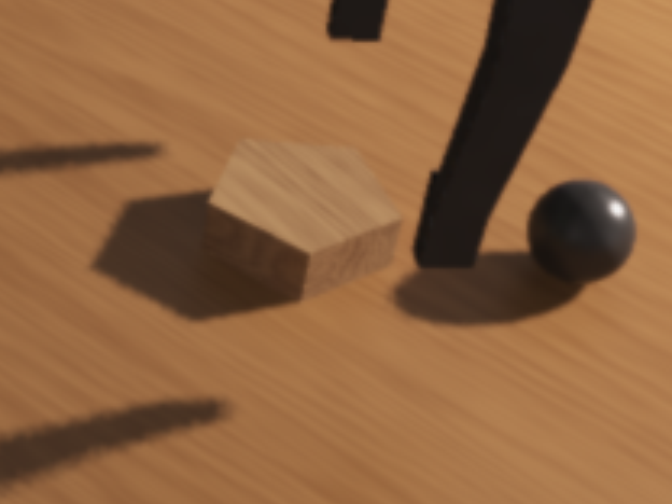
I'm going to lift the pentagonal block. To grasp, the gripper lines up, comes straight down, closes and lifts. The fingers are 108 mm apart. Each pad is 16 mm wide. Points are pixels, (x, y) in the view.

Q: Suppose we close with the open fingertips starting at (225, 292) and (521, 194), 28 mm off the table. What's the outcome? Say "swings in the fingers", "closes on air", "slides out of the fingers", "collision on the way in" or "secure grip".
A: closes on air
